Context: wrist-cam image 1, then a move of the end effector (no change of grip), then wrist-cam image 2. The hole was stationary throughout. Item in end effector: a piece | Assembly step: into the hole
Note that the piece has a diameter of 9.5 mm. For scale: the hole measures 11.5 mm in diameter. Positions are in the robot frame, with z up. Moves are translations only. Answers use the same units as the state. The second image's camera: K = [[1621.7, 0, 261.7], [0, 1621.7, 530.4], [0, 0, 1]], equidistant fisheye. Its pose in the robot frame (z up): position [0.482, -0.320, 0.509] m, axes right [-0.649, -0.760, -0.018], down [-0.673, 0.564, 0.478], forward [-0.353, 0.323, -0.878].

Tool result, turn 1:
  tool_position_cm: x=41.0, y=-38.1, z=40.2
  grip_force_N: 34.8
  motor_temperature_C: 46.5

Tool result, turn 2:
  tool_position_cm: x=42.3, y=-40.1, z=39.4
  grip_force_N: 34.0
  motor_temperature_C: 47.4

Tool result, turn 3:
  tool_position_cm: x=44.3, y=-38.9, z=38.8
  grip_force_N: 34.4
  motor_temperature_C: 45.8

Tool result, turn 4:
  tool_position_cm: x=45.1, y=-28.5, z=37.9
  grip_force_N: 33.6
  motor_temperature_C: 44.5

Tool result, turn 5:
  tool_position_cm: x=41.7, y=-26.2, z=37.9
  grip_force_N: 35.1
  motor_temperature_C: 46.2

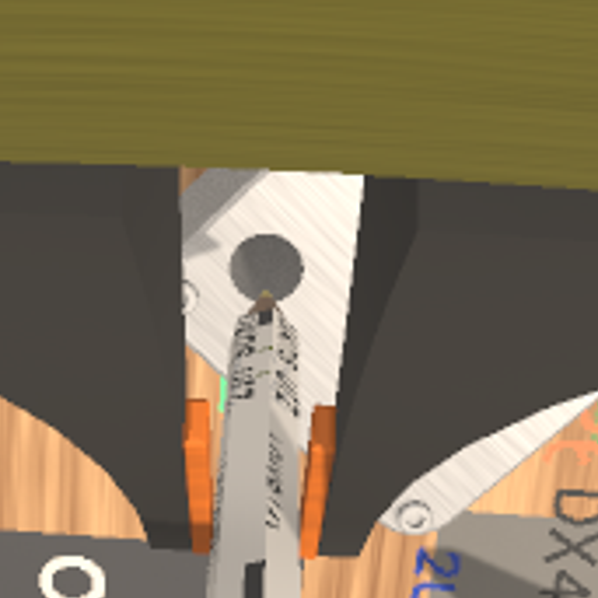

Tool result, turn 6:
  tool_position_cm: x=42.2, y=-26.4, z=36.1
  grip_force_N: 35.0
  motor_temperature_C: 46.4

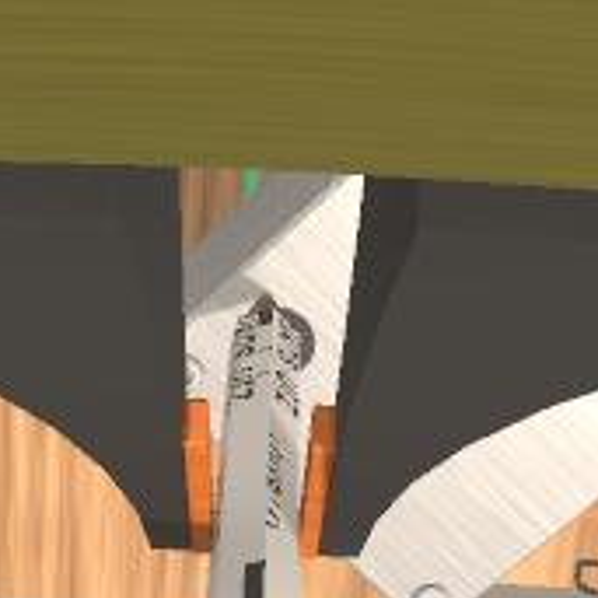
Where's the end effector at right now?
x=42.2, y=-26.4, z=36.1
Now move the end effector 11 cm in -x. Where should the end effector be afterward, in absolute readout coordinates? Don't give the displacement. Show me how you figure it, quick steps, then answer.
Now at x=42.2, y=-26.4, z=36.1
Move by x=-11.0, y=0.0, z=0.0
x: 42.2 - 11.0 = 31.2
y: -26.4 + 0.0 = -26.4
z: 36.1 + 0.0 = 36.1
Answer: x=31.2, y=-26.4, z=36.1
